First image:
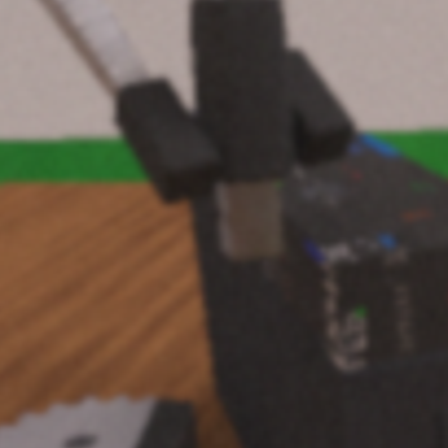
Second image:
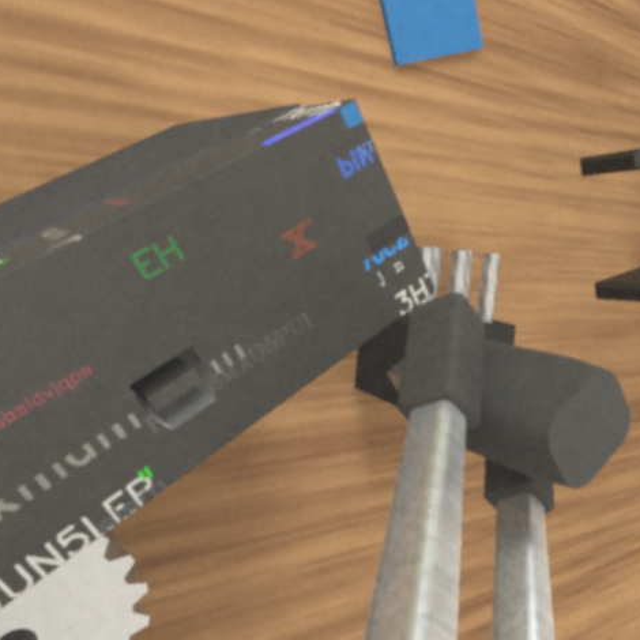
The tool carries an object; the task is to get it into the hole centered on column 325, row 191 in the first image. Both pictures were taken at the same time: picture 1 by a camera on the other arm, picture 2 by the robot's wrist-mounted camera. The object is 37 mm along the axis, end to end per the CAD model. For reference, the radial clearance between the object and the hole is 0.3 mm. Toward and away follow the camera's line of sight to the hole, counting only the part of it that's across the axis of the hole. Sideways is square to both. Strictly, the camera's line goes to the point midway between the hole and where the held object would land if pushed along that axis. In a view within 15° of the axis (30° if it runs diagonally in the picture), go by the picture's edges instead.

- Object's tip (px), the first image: [251, 252]
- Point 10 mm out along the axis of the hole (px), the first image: [320, 135]
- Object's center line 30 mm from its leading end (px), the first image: [238, 46]
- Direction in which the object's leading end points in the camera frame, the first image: [0.02, 0.95, 0.30]
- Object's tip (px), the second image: [414, 374]
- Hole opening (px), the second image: [177, 390]
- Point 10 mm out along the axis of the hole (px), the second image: [206, 411]
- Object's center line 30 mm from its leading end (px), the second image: [549, 415]
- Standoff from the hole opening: 0.4 mm
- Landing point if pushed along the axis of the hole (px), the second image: [413, 374]
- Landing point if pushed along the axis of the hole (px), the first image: [251, 254]
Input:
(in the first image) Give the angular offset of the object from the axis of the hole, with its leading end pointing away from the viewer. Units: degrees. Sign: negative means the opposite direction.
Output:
-1
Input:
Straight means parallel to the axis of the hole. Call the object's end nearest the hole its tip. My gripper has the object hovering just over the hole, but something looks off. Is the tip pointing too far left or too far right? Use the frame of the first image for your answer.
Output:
Too far left.
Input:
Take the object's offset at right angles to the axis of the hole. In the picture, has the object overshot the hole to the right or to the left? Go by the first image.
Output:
It has overshot to the left.
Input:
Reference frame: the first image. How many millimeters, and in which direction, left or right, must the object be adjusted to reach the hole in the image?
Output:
12.8 mm, right
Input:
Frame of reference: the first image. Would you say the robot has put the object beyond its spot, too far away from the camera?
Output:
No
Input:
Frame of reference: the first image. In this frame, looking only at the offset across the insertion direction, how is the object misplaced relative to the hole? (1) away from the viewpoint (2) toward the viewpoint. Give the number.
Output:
2
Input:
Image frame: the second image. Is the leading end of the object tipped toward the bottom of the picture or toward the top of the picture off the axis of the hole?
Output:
Down
